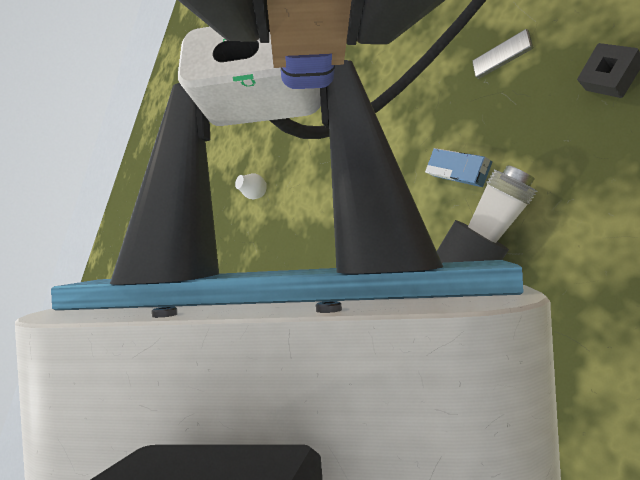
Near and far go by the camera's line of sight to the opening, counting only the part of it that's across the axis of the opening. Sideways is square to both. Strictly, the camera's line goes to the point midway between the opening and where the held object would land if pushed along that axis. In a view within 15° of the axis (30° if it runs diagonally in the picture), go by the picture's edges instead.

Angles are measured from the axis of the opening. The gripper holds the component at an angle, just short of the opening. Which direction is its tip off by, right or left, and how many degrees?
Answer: Left, 12 degrees
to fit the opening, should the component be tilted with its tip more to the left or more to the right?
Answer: right
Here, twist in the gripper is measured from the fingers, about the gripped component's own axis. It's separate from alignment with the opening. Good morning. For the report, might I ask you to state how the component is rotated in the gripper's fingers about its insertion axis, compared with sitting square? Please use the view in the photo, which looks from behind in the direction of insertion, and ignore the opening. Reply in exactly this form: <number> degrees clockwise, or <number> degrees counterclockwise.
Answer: 5 degrees counterclockwise
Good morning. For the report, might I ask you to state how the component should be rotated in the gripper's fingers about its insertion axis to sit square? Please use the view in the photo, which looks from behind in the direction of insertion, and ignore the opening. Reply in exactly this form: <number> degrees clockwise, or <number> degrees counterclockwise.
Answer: 5 degrees clockwise
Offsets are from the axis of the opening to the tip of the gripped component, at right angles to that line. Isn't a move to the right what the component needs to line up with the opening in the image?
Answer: No
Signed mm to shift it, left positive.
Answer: 11 mm
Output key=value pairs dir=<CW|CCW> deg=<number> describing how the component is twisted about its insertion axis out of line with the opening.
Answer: dir=CCW deg=5
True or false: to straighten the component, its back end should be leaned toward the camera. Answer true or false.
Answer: false
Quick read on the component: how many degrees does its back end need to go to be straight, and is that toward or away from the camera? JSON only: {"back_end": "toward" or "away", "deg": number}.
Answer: {"back_end": "away", "deg": 6}
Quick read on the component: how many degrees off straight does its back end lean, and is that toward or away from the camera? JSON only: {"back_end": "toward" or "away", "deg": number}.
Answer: {"back_end": "toward", "deg": 6}
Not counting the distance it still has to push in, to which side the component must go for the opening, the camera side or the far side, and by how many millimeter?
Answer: To the far side, 16 mm.
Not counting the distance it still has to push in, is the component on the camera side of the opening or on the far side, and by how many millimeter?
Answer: On the camera side, 16 mm.
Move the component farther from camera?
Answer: Yes
